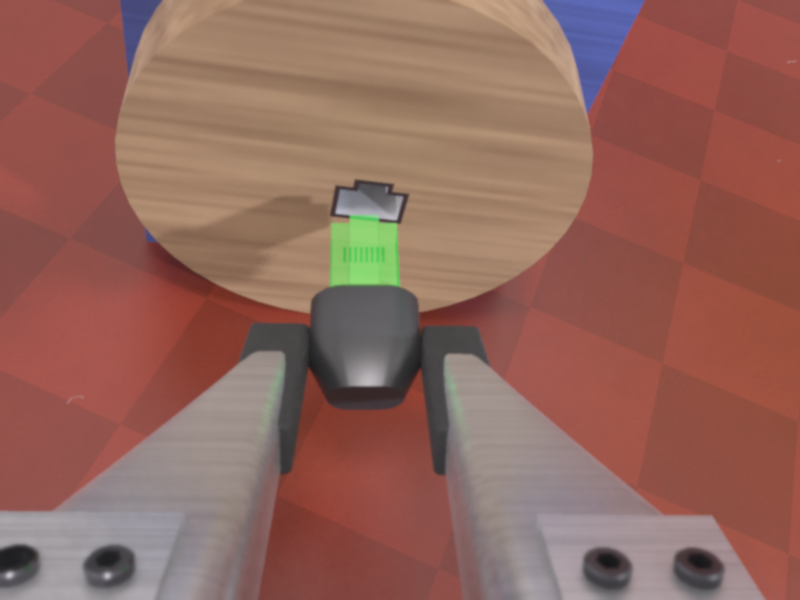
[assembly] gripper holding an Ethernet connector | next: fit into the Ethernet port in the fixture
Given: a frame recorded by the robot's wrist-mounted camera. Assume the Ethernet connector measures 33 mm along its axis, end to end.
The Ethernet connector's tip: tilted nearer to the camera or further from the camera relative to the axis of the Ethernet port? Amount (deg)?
nearer, 1°
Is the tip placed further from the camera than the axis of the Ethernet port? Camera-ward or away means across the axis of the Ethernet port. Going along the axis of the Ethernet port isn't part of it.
no
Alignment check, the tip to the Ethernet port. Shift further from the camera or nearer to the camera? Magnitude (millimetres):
further, 3.7 mm
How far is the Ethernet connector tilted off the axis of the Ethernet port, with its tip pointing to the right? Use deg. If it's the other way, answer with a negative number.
-1
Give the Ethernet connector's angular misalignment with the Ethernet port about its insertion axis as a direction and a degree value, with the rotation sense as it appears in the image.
anticlockwise 8 deg
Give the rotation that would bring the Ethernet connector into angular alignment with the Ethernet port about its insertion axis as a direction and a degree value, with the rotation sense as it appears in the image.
clockwise 8 deg
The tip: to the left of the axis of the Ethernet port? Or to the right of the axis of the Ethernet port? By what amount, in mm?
left, 0.9 mm
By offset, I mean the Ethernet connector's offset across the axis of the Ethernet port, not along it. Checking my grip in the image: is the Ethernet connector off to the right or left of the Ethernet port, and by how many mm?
Left, 0.9 mm
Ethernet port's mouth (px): (369, 205)
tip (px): (363, 233)
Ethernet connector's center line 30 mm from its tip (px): (365, 382)
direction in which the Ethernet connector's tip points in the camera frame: [-0.03, -0.83, 0.56]
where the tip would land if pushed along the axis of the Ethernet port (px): (364, 191)
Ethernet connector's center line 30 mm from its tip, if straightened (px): (362, 381)
